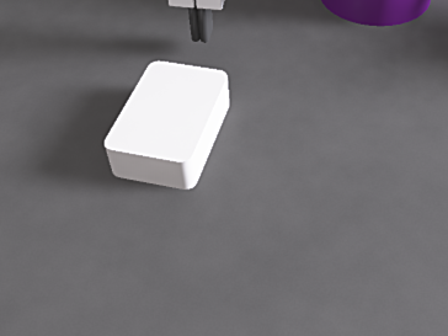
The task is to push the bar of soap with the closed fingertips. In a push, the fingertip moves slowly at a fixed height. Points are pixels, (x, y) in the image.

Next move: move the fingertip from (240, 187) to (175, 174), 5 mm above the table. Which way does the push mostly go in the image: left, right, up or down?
left

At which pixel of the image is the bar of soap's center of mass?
(171, 121)

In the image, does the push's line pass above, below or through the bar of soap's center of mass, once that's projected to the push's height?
Below it

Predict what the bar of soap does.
It slides, and turns clockwise by about 15° (seen from above).
